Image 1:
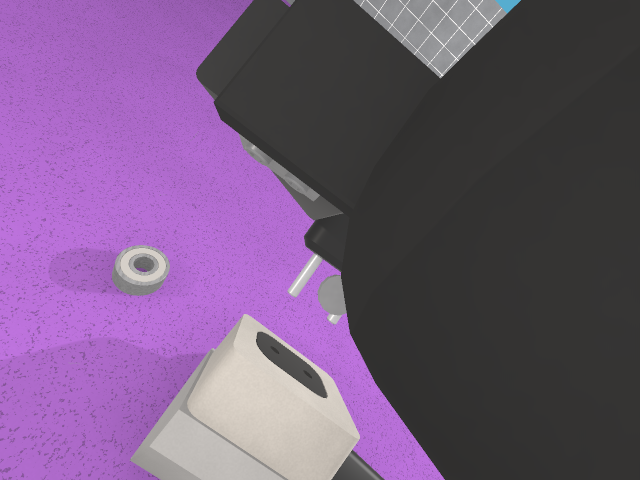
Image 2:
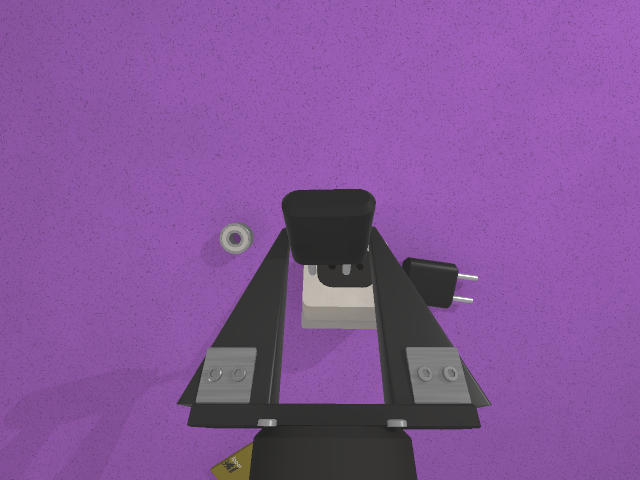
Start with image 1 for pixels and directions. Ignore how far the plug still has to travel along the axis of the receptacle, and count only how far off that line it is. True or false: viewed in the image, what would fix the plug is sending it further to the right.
True
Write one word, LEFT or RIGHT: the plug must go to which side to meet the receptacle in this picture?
RIGHT
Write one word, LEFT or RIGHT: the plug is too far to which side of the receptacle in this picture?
LEFT
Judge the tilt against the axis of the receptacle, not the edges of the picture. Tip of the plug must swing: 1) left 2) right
1
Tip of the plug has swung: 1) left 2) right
2
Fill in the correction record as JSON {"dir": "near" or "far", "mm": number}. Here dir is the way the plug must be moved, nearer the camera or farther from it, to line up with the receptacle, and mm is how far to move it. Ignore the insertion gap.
{"dir": "far", "mm": 22.0}
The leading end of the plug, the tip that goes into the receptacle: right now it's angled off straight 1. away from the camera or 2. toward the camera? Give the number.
1
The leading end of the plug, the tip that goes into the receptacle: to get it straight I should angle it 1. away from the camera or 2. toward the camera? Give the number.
2
